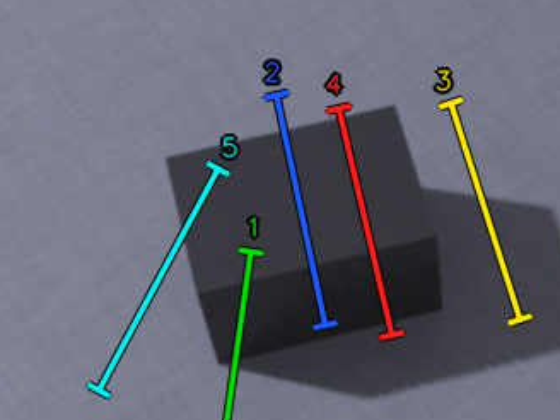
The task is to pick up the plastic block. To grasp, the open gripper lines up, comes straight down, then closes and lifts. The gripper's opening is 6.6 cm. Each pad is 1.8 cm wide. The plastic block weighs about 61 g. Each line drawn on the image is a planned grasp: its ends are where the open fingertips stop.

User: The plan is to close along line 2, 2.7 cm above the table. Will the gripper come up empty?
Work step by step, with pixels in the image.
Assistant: Open fingertips: (276, 95) and (325, 325)
Way in: clear.
The fingers overlap it by 0.5 cm from their tips.
Width at the pads: 3.8 cm
Once gripped, the pads press on it head-on.
Weight: about 61 g
Center of mass: (306, 235), 0.0 cm horizontally from the middle of where it's gripped
The pads can hold that.
Answer: No.
